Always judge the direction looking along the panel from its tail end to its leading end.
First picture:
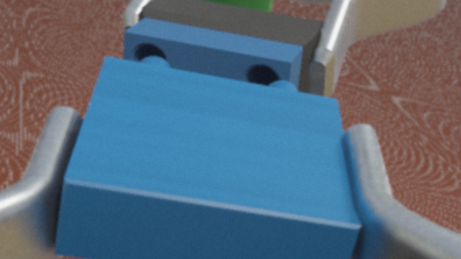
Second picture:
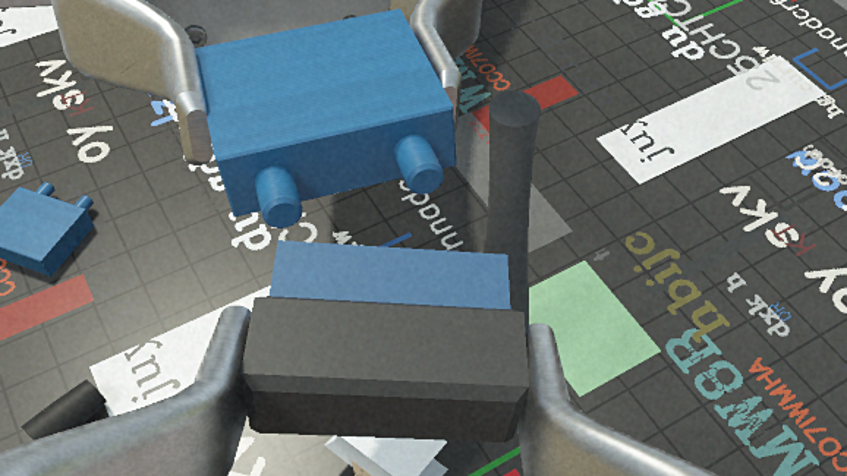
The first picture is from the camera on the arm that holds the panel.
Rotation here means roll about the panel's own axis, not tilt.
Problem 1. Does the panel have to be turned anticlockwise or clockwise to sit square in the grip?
Anticlockwise
